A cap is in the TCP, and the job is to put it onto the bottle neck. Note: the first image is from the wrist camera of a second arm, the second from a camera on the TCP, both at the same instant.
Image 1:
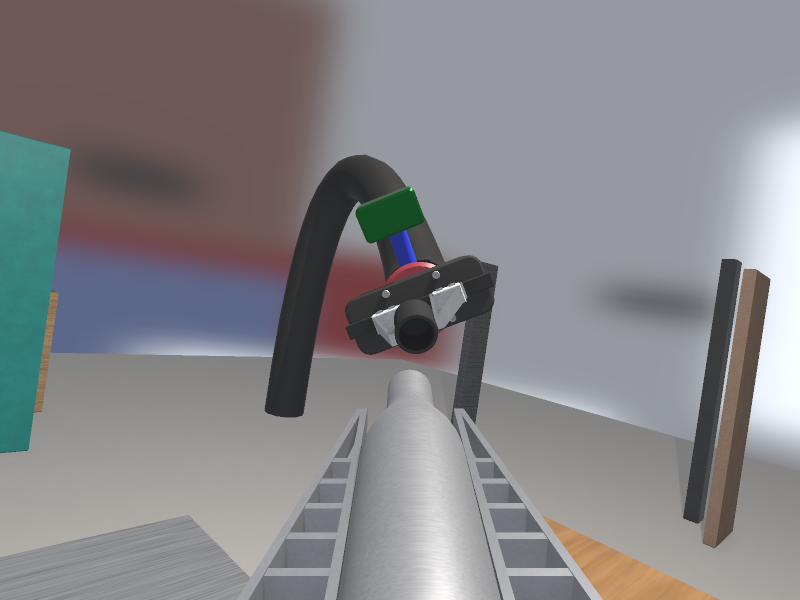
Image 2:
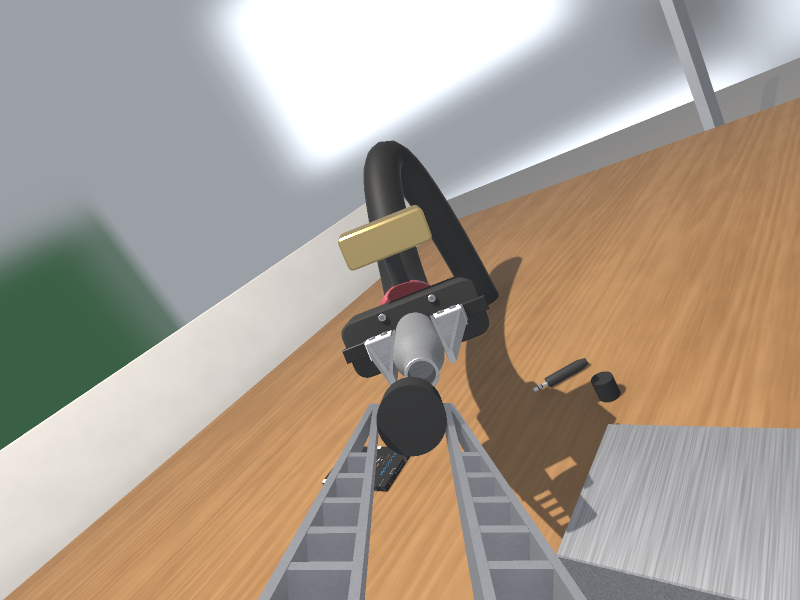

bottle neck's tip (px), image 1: (409, 389)
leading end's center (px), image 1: (416, 334)
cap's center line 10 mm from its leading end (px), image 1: (415, 324)
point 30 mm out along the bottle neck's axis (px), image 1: (407, 356)
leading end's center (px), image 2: (411, 407)
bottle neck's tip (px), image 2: (421, 374)
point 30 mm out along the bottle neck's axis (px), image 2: (425, 397)
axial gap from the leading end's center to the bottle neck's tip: 46.6 mm
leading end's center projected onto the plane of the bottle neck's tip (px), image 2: (409, 370)
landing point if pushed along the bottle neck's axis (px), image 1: (421, 379)
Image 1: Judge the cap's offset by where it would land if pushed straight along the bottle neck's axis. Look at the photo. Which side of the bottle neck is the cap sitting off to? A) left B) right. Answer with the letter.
B
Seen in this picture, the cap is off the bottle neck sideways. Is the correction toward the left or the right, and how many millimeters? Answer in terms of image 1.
Toward the left, 3.8 mm
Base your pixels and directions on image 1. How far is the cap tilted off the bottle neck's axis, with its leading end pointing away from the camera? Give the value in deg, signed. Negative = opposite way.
7
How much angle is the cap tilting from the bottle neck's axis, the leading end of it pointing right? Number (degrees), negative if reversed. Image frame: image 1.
1
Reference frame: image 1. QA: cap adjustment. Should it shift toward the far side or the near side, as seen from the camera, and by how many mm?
Far side, 3.0 mm
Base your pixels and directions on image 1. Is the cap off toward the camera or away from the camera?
toward the camera
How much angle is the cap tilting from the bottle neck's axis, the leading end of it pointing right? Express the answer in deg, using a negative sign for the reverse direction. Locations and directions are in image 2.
1
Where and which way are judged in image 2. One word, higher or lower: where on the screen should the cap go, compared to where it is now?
lower
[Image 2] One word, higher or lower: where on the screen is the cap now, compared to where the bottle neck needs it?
higher
